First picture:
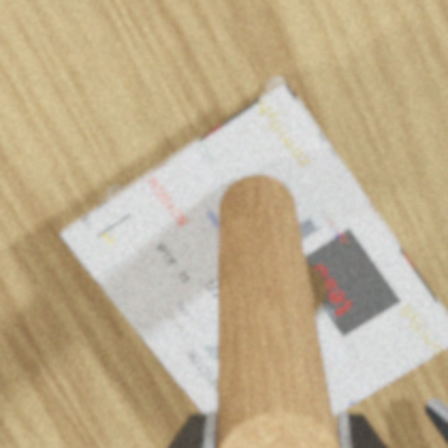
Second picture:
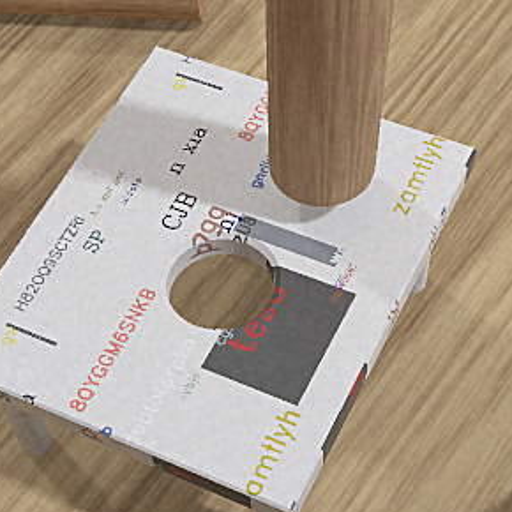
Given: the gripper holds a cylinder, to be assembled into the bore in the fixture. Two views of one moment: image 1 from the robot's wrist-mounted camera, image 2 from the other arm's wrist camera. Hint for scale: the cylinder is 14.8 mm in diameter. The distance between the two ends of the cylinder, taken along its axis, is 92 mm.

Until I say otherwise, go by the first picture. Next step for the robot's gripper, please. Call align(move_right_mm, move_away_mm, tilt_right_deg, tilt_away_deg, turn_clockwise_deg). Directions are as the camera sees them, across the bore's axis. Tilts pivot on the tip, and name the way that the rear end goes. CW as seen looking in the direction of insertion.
align(6.2, 20.0, -2, 0, 0)
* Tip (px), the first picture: (257, 211)
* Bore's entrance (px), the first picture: (288, 296)
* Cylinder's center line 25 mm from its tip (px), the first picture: (261, 259)
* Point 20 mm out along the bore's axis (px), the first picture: (289, 339)
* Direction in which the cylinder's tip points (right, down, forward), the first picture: [-0.04, -0.35, 0.94]
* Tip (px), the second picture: (322, 163)
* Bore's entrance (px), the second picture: (220, 280)
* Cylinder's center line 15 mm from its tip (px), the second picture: (325, 85)
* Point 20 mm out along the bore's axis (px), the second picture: (208, 183)
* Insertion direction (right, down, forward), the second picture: [0.06, 0.44, 0.89]
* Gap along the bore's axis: 6 mm
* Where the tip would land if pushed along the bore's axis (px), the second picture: (321, 190)
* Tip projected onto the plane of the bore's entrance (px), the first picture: (258, 201)
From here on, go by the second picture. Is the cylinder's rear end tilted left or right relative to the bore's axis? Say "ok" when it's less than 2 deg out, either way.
ok
